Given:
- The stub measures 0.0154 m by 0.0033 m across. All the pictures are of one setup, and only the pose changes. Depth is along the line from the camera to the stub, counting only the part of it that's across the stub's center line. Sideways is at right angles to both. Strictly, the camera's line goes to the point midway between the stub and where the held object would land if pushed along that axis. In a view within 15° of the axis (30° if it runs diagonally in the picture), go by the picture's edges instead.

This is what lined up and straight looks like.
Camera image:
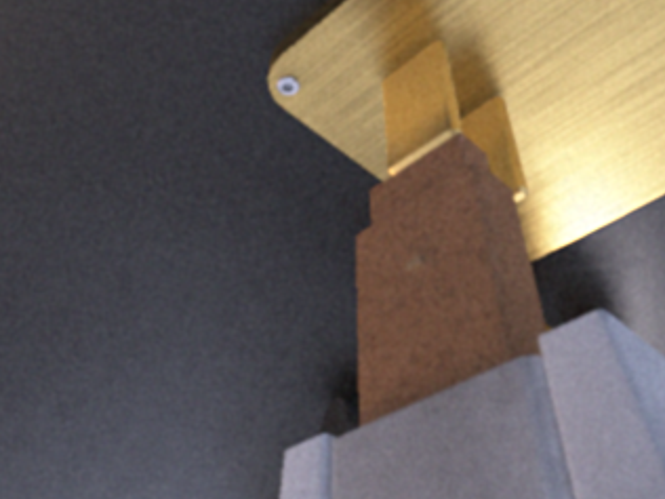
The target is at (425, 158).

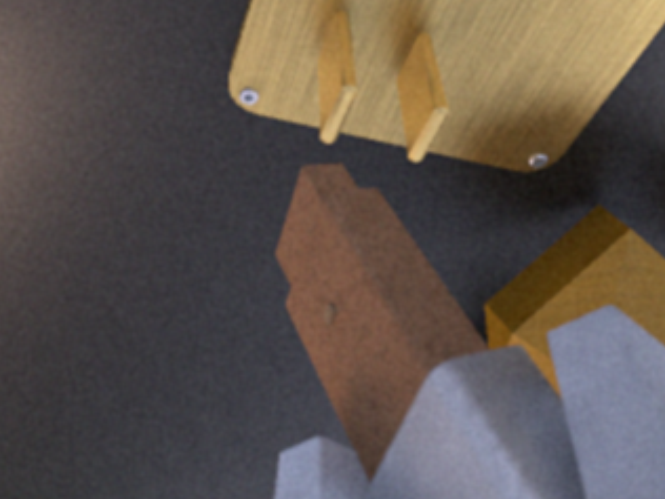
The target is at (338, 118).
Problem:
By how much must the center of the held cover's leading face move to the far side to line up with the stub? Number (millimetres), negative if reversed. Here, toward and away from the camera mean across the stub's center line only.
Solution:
3

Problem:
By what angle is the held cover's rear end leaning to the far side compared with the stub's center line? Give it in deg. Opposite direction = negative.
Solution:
-3

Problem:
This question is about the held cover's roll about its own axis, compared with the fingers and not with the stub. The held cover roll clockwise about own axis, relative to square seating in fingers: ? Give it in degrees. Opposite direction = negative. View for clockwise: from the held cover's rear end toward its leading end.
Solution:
-25

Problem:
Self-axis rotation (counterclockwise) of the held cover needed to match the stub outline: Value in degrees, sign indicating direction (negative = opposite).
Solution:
-1

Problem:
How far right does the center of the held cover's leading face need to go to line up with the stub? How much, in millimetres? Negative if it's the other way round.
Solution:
6

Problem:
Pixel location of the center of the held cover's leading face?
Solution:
(307, 209)

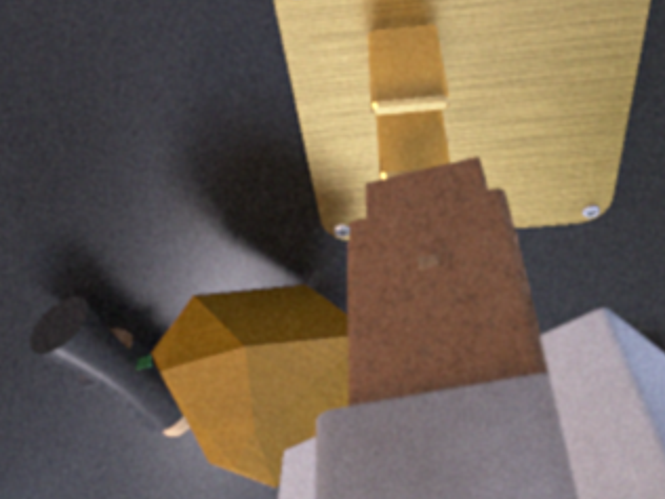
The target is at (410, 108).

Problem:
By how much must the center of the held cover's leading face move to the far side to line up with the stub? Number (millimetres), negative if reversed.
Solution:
1

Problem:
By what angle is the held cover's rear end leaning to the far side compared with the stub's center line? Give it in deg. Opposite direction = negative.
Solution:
-3

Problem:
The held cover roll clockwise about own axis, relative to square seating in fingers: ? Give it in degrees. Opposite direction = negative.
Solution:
26

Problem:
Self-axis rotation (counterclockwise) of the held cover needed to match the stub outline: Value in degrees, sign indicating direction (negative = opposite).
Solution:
-12

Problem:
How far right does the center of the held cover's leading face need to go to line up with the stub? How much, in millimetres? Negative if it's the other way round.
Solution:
-1

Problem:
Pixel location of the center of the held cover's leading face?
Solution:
(426, 184)

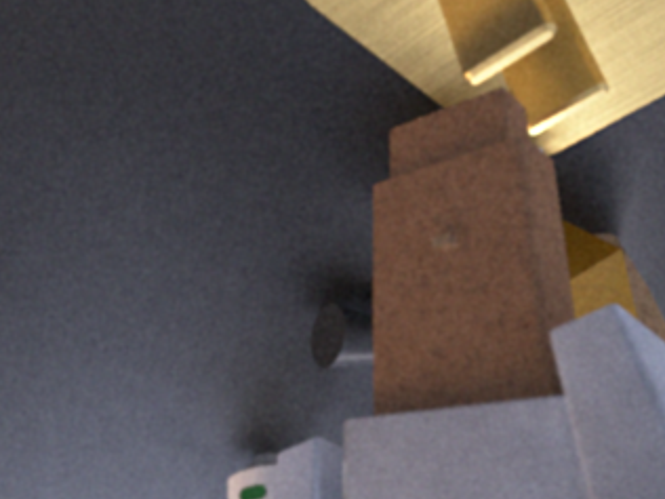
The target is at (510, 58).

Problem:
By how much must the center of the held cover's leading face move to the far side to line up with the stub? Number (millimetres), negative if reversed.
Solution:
-3

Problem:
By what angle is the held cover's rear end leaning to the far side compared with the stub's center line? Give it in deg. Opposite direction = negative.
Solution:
3

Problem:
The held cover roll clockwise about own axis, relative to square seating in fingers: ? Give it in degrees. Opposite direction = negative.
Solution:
4

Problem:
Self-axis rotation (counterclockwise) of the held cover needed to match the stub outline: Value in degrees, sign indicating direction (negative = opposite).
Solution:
1

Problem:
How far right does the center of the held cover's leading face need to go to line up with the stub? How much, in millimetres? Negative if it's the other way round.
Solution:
10

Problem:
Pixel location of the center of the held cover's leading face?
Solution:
(456, 118)

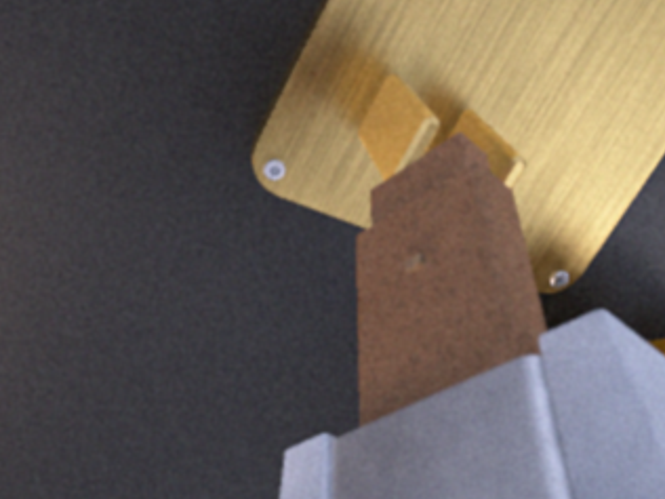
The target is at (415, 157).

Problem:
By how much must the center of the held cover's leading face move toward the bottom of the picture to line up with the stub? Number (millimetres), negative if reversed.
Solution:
0

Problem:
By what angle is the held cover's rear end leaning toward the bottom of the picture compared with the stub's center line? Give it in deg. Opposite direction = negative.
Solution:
20

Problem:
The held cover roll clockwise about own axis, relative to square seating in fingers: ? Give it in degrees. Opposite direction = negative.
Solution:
0

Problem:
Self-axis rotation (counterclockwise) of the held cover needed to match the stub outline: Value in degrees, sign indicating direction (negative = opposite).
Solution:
16

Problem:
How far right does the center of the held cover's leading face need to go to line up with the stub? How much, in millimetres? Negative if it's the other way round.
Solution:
0

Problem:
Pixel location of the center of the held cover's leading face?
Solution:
(426, 172)
